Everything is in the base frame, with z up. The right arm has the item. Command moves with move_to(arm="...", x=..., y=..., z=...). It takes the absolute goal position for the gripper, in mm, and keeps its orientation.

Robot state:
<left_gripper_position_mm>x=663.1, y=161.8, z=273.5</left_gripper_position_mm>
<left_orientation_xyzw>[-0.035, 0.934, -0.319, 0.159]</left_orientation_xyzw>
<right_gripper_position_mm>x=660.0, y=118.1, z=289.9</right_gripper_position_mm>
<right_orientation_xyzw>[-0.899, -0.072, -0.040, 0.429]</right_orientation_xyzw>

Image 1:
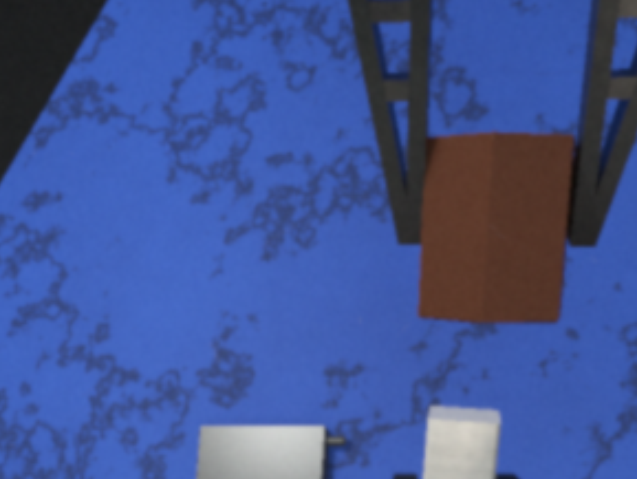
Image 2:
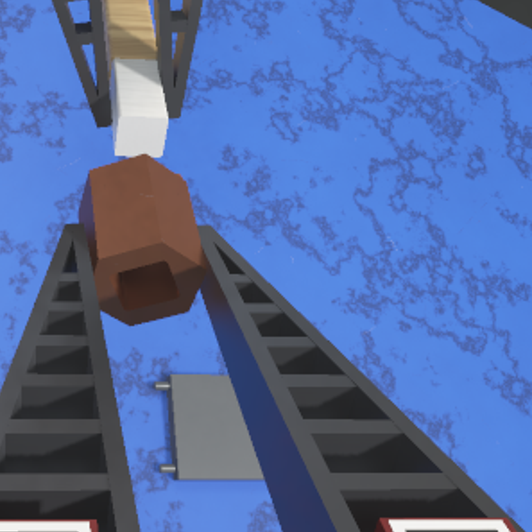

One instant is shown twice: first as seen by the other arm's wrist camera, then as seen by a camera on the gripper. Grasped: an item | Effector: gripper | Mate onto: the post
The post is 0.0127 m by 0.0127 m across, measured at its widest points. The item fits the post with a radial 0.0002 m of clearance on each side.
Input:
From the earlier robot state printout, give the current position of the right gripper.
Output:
x=660.0, y=118.1, z=289.9

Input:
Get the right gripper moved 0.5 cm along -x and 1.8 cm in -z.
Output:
move_to(arm="right", x=655.0, y=118.1, z=271.9)
